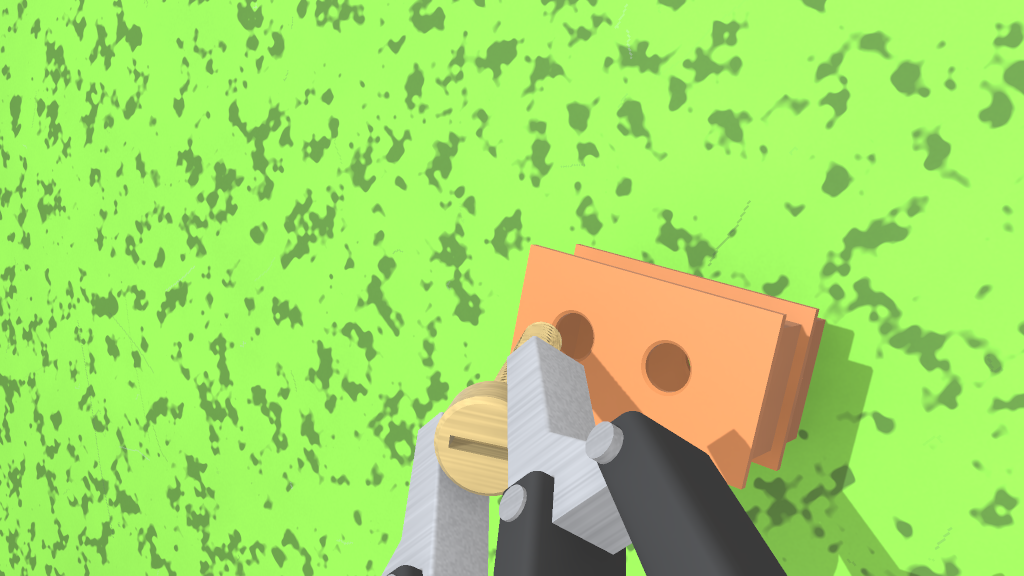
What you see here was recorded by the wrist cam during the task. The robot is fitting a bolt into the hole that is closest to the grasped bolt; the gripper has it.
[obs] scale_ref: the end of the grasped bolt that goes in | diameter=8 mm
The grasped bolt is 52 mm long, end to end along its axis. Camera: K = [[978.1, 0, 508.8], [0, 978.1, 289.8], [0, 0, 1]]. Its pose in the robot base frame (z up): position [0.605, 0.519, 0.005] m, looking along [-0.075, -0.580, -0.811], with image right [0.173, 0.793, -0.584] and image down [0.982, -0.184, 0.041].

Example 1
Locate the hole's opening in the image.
(572, 336)

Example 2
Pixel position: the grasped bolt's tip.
(542, 340)

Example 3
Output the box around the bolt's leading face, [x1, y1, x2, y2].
[522, 321, 562, 359]

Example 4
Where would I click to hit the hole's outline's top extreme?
(568, 313)

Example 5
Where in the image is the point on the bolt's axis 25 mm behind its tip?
(519, 384)

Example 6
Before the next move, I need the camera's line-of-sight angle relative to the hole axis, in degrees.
32

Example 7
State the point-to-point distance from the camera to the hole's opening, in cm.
19.4 cm

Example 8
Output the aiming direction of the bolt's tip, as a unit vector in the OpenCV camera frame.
[0.19, -0.24, 0.95]

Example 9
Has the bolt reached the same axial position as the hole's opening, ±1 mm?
No

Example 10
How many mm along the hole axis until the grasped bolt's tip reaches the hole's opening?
8.0 mm

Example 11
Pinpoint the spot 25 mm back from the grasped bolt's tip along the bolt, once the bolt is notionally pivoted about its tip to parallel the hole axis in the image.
(461, 352)

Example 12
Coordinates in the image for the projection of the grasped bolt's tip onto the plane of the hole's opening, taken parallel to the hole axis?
(564, 337)

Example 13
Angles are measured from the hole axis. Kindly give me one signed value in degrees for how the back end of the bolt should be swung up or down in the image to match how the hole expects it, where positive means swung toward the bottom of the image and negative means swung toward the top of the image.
-15°

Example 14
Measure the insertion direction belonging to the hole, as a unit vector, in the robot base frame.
[0.00, 0.00, -1.00]

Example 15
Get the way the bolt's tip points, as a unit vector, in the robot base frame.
[-0.28, -0.36, -0.89]

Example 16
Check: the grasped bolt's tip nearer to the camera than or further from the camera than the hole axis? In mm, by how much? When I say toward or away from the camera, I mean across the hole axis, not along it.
1.7 mm further

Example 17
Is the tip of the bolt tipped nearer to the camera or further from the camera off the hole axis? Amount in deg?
22 deg further

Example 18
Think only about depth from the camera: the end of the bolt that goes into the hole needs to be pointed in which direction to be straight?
Toward the camera

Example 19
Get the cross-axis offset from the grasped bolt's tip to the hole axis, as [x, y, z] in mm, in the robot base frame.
[0.1, 1.7, 0.0]

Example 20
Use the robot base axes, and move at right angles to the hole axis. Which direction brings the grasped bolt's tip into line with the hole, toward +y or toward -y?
+y
